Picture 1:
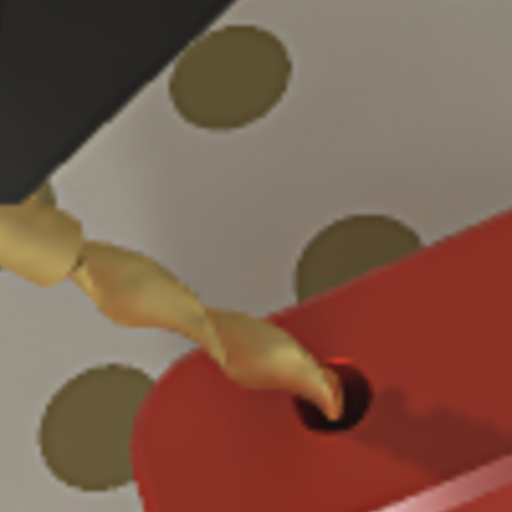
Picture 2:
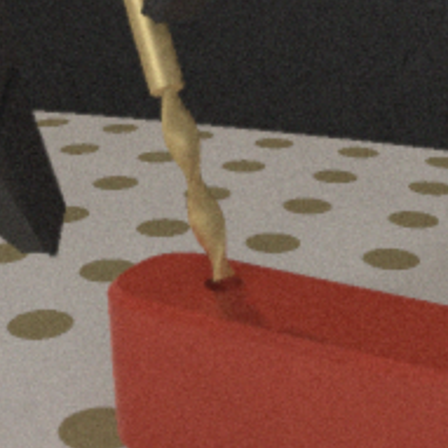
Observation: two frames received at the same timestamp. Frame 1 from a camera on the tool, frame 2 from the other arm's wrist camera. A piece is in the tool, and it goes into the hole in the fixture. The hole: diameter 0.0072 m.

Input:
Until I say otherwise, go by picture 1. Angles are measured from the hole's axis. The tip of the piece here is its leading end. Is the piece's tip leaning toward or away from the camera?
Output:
It's leaning toward the camera.
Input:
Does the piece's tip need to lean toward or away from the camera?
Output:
It needs to lean away from the camera.
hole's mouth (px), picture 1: (332, 396)
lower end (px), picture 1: (329, 393)
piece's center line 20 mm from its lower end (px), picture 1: (182, 316)
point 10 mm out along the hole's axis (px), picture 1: (309, 350)
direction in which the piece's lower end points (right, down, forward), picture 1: [0.78, 0.39, 0.49]
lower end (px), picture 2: (224, 277)
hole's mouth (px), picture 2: (225, 283)
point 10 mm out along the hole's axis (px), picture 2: (225, 229)
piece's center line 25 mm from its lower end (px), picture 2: (182, 140)
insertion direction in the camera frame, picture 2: [-0.03, 0.92, 0.38]
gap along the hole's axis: 1 mm
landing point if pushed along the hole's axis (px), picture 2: (224, 283)
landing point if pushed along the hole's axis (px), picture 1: (332, 398)
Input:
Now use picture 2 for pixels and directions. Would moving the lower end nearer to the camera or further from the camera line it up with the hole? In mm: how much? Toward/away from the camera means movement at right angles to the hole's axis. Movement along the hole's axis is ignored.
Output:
0 mm
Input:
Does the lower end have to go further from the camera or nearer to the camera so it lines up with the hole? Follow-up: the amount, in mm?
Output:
0 mm
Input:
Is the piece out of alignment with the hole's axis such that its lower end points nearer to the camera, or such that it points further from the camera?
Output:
nearer
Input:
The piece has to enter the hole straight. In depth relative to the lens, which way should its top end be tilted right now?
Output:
Toward the lens
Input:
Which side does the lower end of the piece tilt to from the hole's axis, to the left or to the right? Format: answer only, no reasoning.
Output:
right
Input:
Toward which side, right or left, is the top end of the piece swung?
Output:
left
